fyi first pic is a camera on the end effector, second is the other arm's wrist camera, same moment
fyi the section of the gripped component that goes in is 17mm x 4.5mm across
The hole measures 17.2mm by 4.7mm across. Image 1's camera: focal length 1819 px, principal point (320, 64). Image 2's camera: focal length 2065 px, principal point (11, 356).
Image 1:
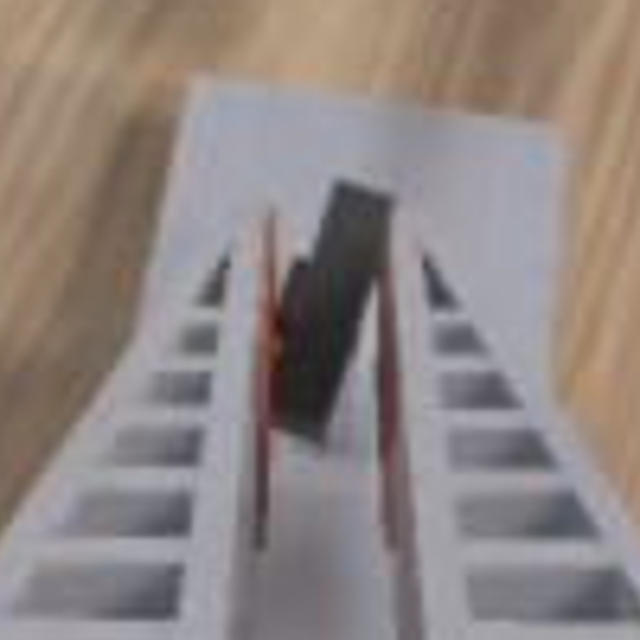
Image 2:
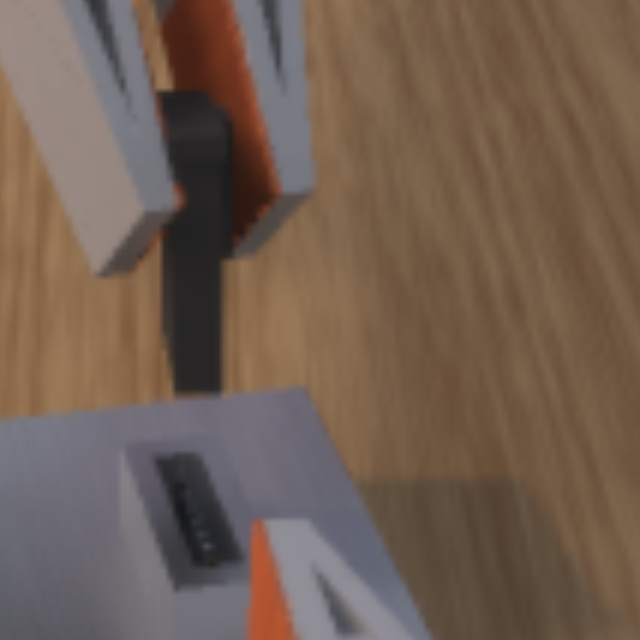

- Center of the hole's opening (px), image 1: (334, 346)
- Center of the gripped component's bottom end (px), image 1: (328, 347)
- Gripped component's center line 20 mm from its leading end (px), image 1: (328, 307)
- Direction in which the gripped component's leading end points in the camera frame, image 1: [0.00, 0.30, 0.95]
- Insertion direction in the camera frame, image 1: [-0.04, 0.53, 0.85]
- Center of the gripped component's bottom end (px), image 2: (192, 364)
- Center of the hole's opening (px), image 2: (197, 507)
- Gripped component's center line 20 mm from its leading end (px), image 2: (189, 155)
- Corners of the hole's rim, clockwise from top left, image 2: (152, 456), (199, 451), (245, 562), (195, 568)
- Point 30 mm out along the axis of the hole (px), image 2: (211, 233)
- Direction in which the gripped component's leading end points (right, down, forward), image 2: [0.04, 0.94, 0.33]
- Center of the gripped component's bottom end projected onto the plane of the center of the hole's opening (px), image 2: (187, 471)
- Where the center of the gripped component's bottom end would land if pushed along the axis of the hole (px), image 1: (321, 400)
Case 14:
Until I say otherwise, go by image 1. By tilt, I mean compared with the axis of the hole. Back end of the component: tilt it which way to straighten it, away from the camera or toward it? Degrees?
Away from the camera, 14.7°
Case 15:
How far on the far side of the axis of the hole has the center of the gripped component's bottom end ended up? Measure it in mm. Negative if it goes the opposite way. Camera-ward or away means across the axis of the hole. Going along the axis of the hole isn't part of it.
-5.6
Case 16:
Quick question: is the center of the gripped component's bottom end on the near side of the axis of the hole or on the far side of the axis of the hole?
Near side
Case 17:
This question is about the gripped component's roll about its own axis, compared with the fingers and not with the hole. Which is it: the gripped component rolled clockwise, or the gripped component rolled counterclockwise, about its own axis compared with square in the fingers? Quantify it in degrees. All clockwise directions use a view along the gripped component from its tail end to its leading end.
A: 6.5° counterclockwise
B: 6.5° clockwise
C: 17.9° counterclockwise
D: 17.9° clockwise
D
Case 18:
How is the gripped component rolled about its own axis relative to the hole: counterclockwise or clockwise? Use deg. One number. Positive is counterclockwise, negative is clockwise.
-10.1
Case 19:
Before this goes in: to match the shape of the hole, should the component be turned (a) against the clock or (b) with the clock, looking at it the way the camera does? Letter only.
a
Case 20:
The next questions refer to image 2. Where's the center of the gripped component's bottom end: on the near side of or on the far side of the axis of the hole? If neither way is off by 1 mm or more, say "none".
Far side
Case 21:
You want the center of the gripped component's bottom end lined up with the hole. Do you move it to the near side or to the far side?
Near side
